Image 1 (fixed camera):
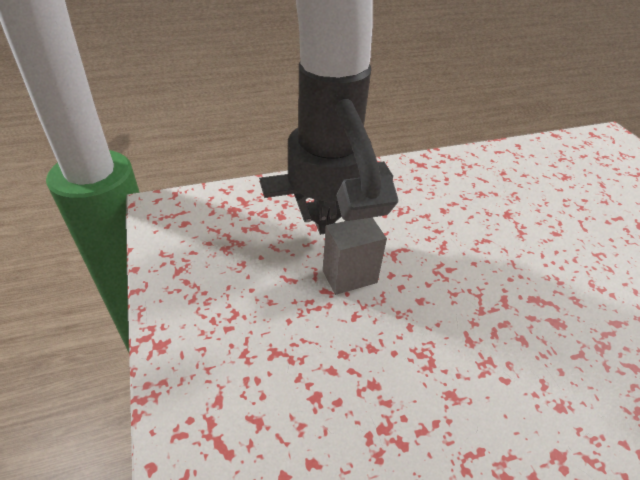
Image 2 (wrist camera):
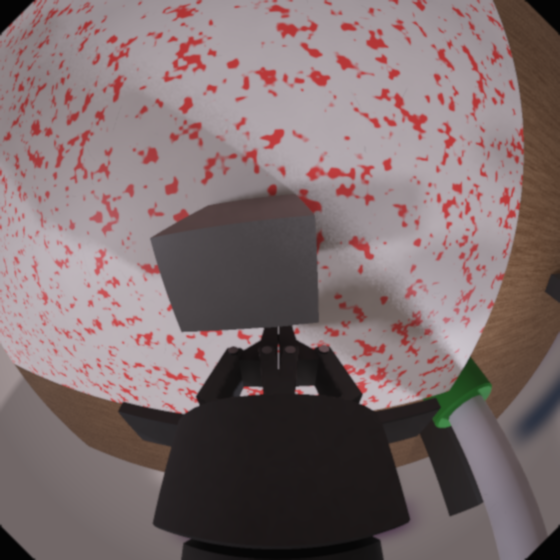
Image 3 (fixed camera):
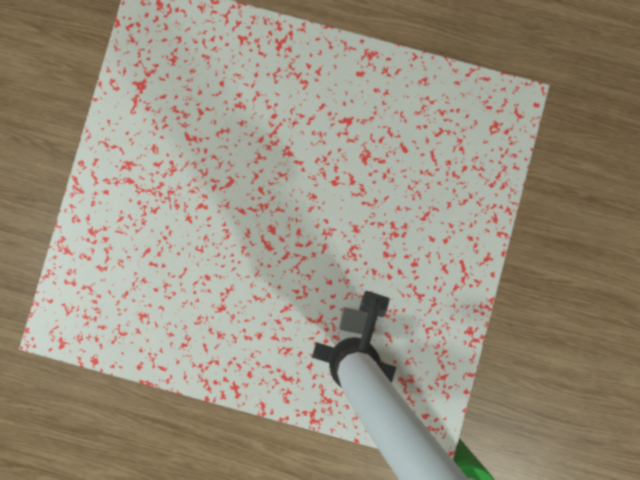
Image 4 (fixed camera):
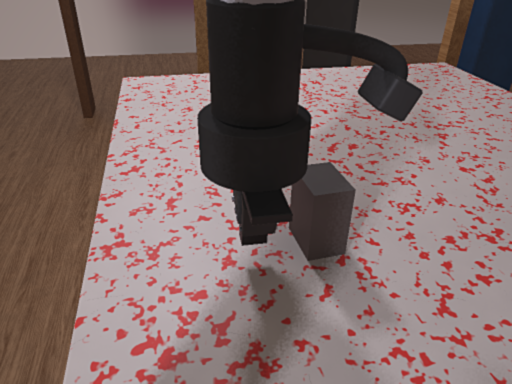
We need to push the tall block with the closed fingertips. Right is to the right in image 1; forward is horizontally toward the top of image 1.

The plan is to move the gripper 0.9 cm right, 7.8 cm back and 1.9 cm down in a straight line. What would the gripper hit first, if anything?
The tall block
